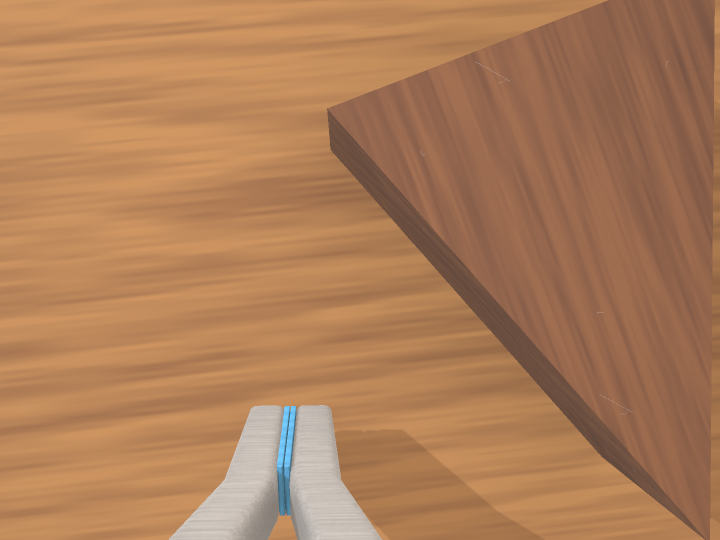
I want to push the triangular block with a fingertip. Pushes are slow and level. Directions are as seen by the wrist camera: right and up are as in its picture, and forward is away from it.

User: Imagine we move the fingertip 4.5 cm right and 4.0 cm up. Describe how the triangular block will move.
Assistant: It slides along with almost no turn.
